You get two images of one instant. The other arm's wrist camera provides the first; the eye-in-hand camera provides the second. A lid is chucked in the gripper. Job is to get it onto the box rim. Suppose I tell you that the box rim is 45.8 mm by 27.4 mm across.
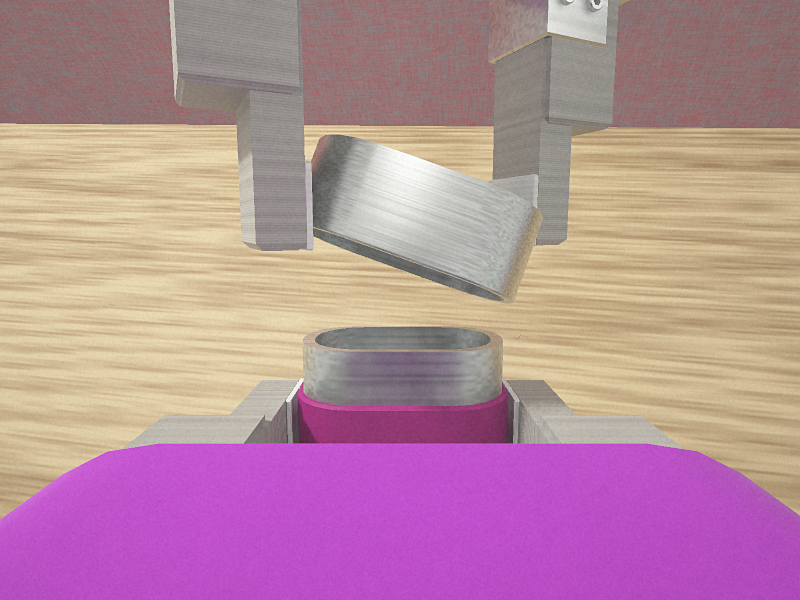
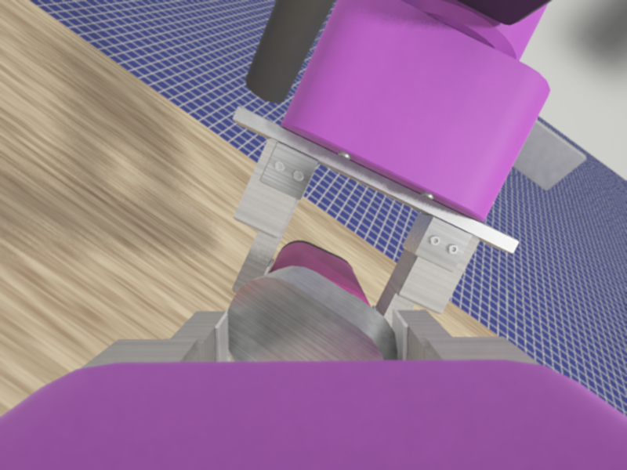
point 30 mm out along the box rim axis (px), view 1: [402, 206]
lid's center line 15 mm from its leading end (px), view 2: [304, 348]
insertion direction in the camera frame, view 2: [-0.01, -0.11, 0.99]
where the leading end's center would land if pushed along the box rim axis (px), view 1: [401, 341]
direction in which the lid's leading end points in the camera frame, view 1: [-0.34, 0.94, -0.03]
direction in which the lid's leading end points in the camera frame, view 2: [0.36, -0.09, 0.93]
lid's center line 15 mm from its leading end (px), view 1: [424, 200]
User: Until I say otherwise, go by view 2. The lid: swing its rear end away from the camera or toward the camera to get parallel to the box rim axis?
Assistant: away
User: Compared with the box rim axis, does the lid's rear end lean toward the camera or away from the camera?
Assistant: toward
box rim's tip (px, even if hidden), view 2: [315, 323]
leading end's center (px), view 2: [322, 331]
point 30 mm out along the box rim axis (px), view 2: [316, 358]
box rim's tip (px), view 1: [402, 337]
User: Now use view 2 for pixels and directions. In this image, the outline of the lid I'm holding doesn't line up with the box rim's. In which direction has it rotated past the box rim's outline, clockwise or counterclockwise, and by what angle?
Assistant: Clockwise, 2°.
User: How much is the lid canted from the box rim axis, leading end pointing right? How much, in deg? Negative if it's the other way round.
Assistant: 22
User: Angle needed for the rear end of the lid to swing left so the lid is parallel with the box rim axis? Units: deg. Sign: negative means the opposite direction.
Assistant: -22
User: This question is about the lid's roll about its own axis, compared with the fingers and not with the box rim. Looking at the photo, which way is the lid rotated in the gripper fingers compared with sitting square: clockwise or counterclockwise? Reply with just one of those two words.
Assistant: clockwise
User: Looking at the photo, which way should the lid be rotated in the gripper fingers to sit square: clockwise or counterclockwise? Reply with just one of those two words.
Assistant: counterclockwise
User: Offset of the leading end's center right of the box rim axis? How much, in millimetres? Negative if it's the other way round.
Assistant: 2
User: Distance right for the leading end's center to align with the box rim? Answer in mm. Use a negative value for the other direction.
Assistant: -2
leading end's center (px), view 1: [400, 264]
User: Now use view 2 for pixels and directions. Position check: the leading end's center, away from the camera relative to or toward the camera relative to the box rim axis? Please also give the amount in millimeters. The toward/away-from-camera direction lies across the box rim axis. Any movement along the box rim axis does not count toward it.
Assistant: toward, 3 mm
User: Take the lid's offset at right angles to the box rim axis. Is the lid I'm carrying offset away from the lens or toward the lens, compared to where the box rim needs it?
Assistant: It's offset toward the lens.
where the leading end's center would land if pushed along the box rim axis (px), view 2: [321, 314]
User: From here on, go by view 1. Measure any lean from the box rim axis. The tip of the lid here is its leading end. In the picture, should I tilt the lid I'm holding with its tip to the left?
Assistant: No
